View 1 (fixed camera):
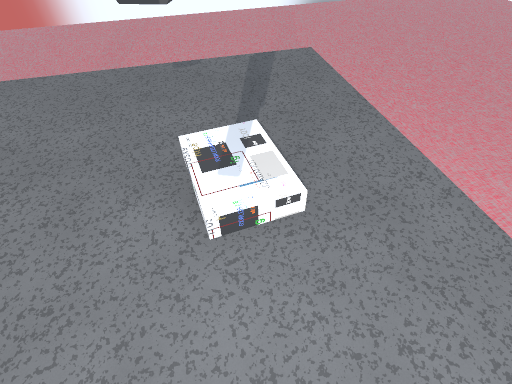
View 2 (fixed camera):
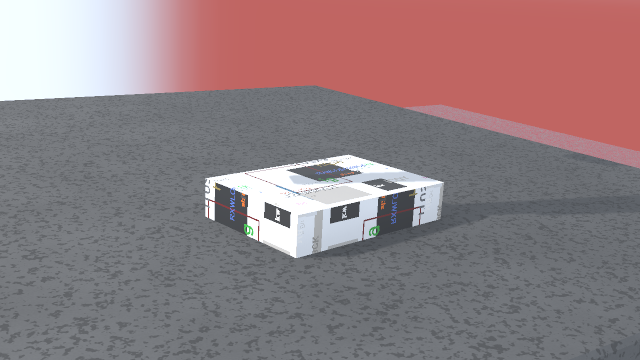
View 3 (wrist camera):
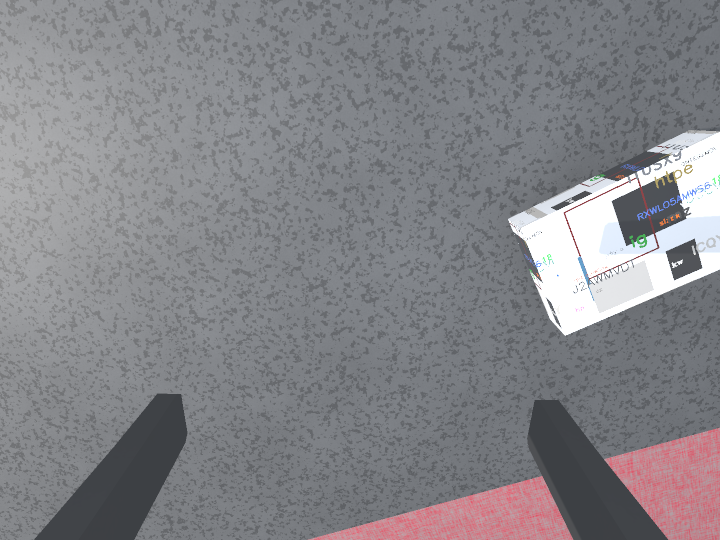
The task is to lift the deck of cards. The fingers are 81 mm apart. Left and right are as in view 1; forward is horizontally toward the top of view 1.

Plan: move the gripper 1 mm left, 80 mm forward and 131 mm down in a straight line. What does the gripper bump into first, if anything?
The deck of cards
